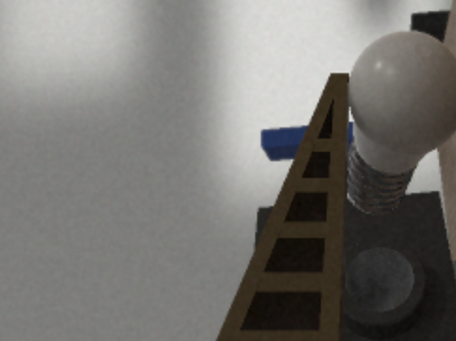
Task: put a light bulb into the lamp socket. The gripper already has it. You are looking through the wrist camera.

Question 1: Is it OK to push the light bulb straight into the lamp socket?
Not yet. Swing the light bulb's rear end 16.0° left and 7.9° farther from the camera, pivoting on its leading end. Then guide it straight in.
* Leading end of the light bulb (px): [372, 185]
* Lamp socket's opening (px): [379, 278]
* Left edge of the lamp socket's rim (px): [345, 281]
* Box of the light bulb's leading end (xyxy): [340, 156, 403, 215]
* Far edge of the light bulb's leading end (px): [371, 157]
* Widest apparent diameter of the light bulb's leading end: 66 px
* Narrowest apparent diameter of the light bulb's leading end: 55 px
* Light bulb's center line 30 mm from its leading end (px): [409, 86]
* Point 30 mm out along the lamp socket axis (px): [372, 178]
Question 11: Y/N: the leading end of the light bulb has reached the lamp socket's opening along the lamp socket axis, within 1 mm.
No
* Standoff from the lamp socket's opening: 28 mm
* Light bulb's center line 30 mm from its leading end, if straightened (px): [363, 70]
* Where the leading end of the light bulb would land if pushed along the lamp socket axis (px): [379, 277]
